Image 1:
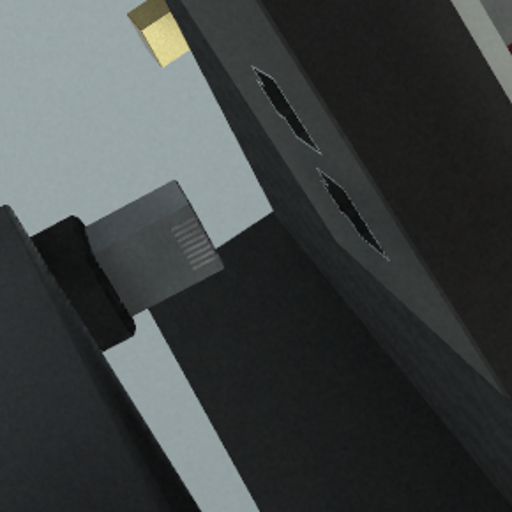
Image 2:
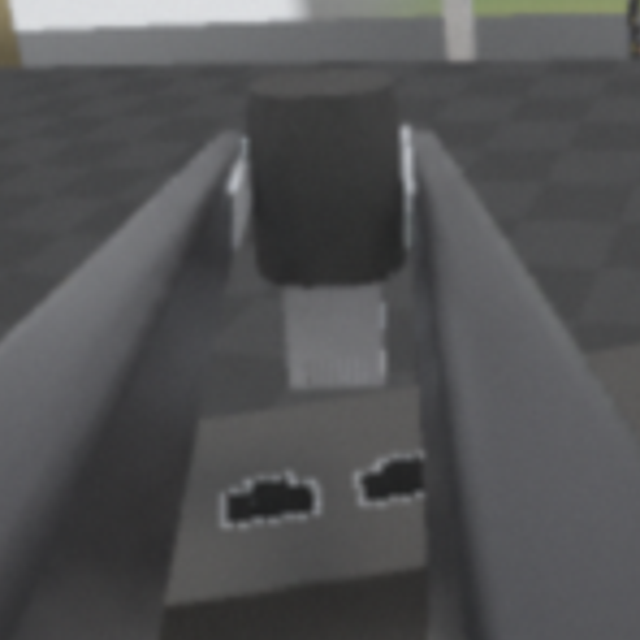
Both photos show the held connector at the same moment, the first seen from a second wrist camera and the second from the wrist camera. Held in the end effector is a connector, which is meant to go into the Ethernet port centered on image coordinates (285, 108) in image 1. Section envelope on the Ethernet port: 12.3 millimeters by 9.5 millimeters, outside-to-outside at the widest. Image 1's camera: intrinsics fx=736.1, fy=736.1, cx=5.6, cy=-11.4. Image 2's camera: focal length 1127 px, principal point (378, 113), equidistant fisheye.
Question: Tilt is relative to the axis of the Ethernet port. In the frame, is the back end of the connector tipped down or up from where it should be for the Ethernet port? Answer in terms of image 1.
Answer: up
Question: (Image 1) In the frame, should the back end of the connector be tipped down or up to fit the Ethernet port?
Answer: down
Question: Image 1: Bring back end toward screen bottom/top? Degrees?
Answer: Toward screen bottom, 5°
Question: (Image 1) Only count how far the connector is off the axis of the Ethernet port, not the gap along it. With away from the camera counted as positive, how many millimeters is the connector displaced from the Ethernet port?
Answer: 2.6 mm
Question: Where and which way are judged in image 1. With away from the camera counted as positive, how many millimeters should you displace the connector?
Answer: -2.6 mm
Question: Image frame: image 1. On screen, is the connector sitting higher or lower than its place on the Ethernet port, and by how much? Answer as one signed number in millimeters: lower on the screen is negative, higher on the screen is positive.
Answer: -6.2 mm
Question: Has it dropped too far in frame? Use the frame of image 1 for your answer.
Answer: Yes
